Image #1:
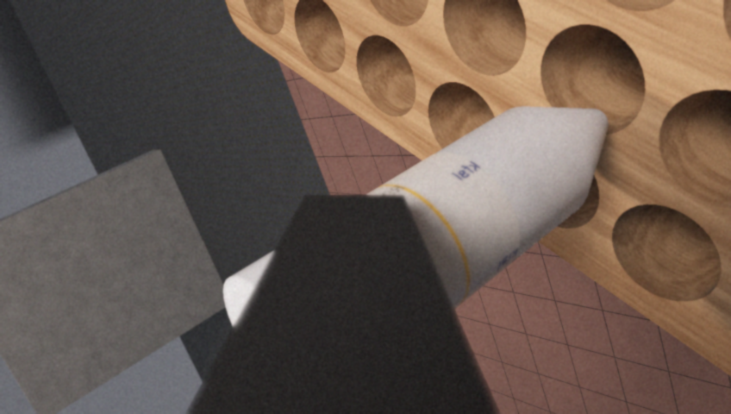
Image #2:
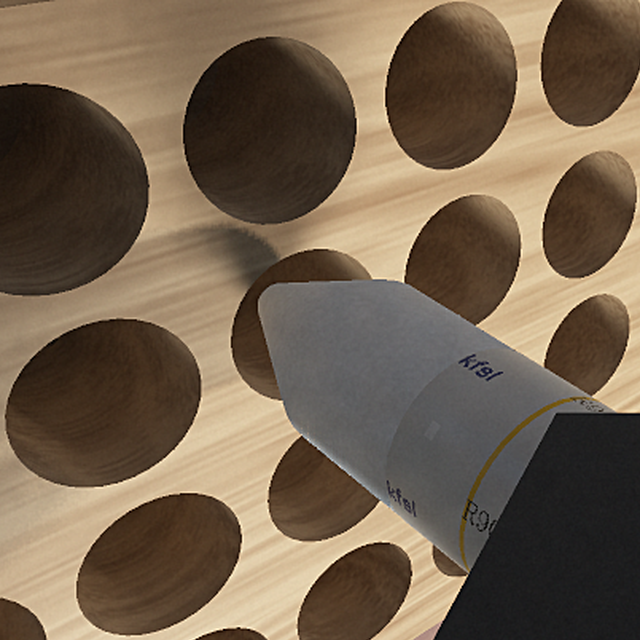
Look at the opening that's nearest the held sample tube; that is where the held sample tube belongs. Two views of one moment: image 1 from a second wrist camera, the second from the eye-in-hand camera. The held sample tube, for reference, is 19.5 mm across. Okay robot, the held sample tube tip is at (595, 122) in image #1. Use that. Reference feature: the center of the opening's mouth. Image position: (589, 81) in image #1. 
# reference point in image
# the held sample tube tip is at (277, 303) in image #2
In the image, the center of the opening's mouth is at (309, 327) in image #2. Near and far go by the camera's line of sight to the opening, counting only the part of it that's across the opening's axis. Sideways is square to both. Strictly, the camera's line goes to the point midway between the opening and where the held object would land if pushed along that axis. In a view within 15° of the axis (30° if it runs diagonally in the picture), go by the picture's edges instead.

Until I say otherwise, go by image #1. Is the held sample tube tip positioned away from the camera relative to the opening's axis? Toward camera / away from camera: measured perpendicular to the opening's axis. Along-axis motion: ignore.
yes
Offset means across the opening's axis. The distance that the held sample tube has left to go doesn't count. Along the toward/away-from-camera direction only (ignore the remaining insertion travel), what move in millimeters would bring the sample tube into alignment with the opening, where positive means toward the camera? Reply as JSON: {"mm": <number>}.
{"mm": 2.6}
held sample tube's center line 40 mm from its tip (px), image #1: (441, 229)
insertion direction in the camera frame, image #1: [0.73, -0.45, 0.52]
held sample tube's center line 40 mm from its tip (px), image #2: (504, 465)
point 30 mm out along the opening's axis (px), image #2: (465, 438)
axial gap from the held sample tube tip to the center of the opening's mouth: 1.4 mm
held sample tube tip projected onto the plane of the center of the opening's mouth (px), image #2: (270, 298)
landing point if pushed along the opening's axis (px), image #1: (600, 118)
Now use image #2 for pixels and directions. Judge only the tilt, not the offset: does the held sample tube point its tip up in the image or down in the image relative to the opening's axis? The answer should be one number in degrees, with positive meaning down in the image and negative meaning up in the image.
0.0
